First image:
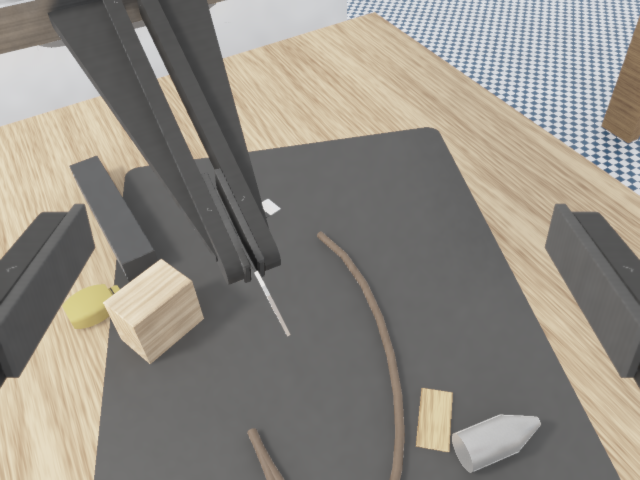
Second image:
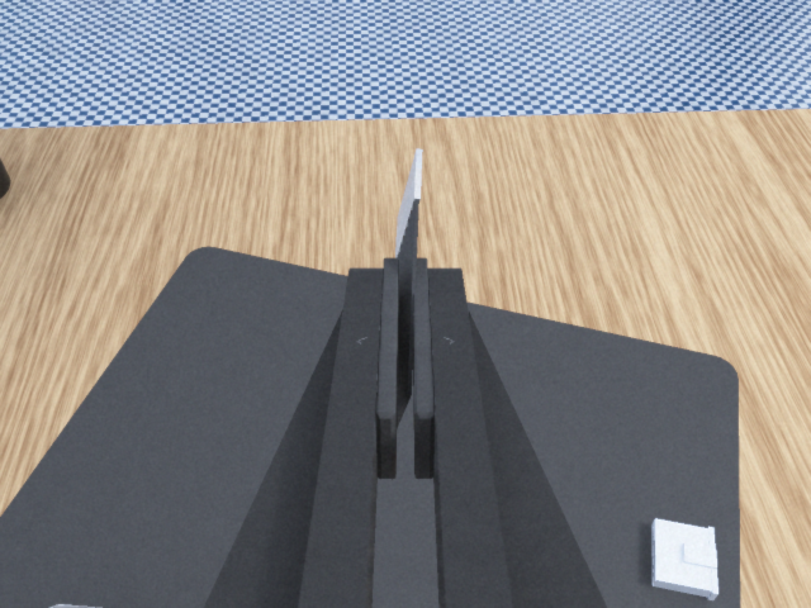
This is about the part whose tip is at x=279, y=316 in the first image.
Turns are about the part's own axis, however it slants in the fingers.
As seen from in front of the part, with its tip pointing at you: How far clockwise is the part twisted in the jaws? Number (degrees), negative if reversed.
-11
